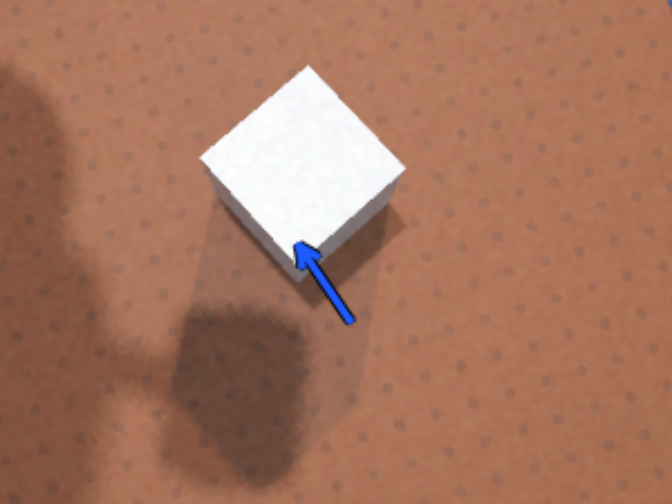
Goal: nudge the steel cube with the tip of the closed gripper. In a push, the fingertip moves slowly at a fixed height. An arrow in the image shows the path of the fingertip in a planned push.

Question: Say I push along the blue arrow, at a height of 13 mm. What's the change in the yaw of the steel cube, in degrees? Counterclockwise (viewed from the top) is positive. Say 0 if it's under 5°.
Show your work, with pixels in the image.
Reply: The push goes from (350, 320) to (299, 246).
In the image, it goes mostly up.
The center of mass is at (302, 181). Projected to the push's height, it's at (302, 188).
The push's line passes left of the center of mass.
Pushing up, left of the center of mass, turns it clockwise.
Answer: -9
